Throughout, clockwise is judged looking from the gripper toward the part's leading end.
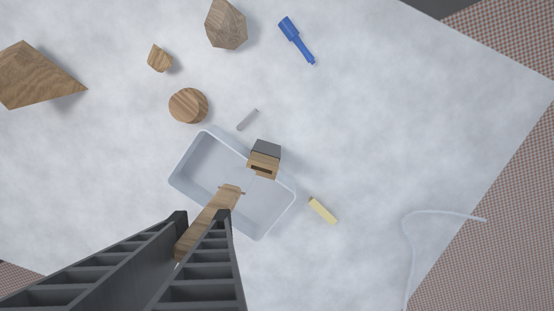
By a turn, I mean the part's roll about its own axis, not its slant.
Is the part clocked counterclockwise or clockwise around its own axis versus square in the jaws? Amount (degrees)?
Clockwise, 15 degrees
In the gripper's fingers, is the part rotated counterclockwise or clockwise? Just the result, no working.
Clockwise
